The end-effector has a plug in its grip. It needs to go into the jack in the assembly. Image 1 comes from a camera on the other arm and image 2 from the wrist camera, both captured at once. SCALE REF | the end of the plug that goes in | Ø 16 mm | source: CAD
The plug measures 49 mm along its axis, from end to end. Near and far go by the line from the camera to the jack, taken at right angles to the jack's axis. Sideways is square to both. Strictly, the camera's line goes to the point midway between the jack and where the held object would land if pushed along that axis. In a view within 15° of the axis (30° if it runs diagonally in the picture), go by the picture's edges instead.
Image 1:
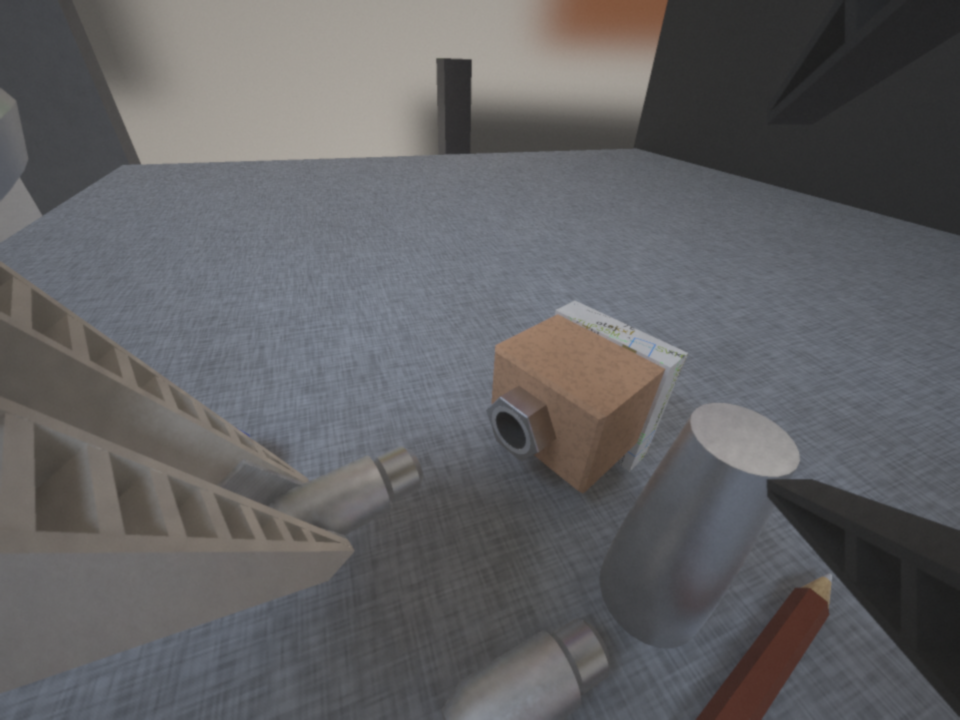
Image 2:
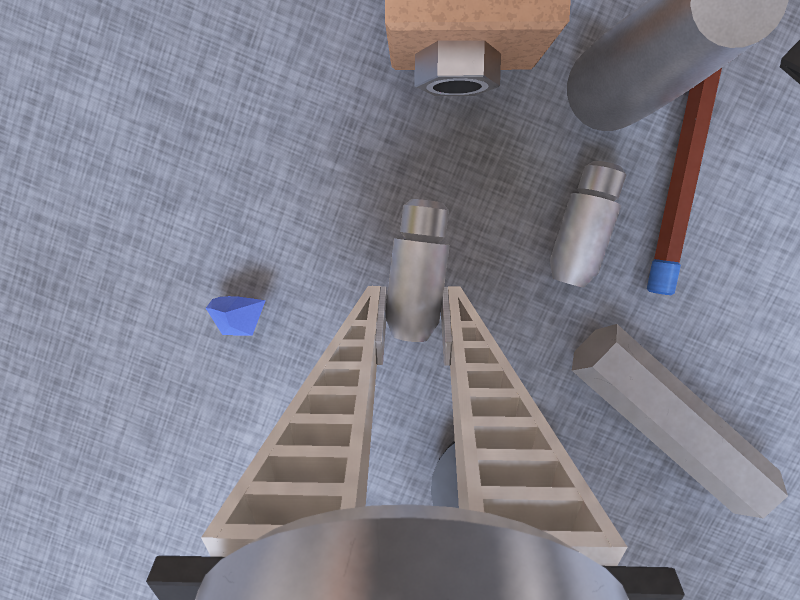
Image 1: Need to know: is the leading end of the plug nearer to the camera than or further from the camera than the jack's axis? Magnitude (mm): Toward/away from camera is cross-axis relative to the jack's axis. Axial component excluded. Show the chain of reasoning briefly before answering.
Image 1: tip at (415, 464), jack at (510, 430)
Image 2: tip at (427, 201), jack at (457, 87)
Let g be the gap along the axis, d the offset away from image 1's camera, and s the offset downward in image 1
s ≈ -8.5 mm
In image 1 it looks 34.2 mm out along the axis: 0.85 g + 0.53 d + 0.02 s = 34.2
In image 2 it looks -9.5 mm across the axis (right is positive): -0.61 d + 0.79 s = -9.5
Solving: g = 37.6 mm, d = 4.6 mm
Answer: 4.6 mm further
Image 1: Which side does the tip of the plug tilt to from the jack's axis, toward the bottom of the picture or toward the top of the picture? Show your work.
Tip at (415, 464)
30 mm back along its center line: (329, 506)
If it were straight, that would be at (334, 515)
The difference has a component of 10.3 px toward the top of the picture
At about 3.26 px/mm, that's 10.3 / 3.26 = 3.2 mm
Its tail end leans asin(3.2 / 30) = 6° that way, so its tip points toward the bottom of the picture
Answer: Down
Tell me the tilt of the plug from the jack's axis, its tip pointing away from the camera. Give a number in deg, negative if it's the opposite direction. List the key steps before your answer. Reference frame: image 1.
Tip at (415, 464)
30 mm back along its center line: (329, 506)
If it were straight, that would be at (334, 515)
The difference has a component of 0.7 px further from the camera
At about 0.47 px/mm, that's 0.7 / 0.47 = 1.5 mm
Its tail end leans asin(1.5 / 30) = 3° that way, so its tip points nearer to the camera
Answer: -3
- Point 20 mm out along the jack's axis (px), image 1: (471, 456)
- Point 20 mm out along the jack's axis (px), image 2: (455, 148)
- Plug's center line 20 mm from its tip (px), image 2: (419, 258)
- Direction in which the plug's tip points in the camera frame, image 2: [0.12, -0.98, -0.14]
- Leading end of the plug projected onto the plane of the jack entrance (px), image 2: (428, 86)
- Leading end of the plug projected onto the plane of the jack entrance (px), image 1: (493, 415)
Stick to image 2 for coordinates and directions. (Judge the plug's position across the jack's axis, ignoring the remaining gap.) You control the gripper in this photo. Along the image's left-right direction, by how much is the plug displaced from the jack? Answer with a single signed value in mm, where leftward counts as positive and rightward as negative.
+9.6 mm
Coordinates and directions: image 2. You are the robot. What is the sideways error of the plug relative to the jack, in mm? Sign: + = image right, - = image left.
-9.6 mm
